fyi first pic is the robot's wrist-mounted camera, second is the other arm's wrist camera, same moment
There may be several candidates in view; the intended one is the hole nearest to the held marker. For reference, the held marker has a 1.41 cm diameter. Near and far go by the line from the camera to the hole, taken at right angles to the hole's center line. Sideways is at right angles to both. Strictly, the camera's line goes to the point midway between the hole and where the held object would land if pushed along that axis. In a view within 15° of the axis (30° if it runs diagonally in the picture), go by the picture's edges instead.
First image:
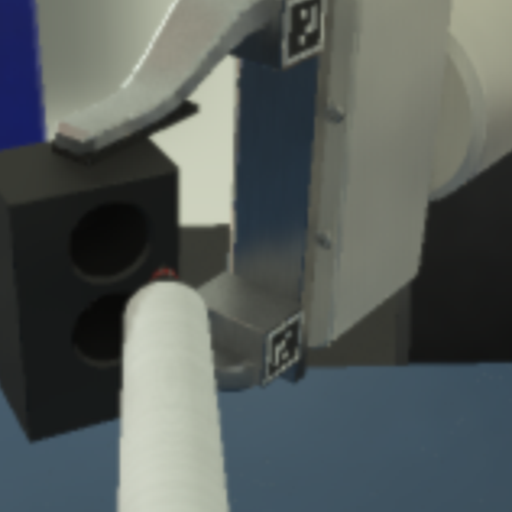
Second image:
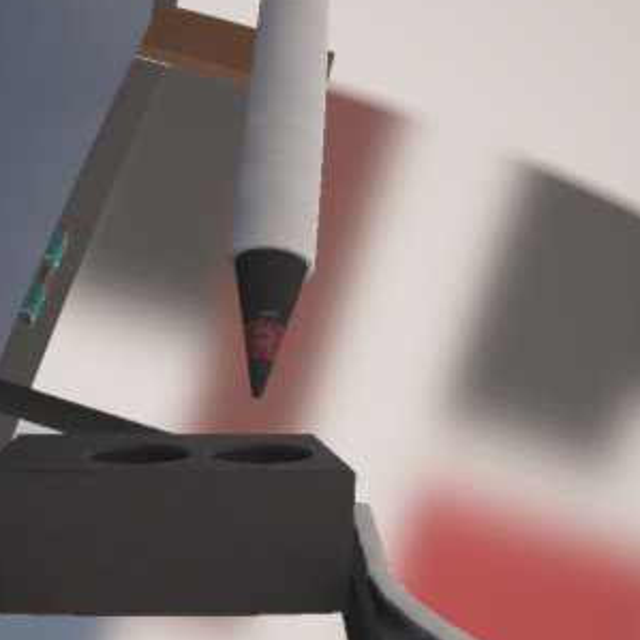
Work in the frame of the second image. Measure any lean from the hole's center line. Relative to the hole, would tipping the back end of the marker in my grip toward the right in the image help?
No
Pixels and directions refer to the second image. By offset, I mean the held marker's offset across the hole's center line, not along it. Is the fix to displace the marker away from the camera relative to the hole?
Yes
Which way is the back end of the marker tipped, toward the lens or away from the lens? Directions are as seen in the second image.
Away from the lens
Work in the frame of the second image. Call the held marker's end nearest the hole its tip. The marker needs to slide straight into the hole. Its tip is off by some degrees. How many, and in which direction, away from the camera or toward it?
24 degrees, toward the camera.
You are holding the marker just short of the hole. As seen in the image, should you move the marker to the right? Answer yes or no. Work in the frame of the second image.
Yes
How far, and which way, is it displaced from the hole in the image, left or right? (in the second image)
0.7 mm left
